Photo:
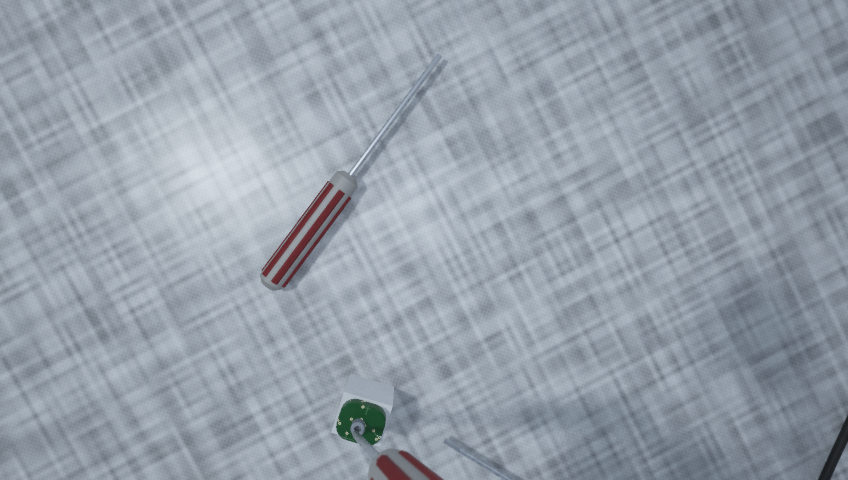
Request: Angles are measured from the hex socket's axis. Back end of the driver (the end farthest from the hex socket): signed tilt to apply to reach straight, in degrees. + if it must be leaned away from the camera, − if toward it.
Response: 18°
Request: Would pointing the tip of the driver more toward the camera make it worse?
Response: No
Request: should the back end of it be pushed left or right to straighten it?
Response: left
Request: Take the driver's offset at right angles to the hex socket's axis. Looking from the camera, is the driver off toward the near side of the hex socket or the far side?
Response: Near side
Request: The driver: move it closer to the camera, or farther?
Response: Farther
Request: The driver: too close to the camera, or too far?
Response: Too close
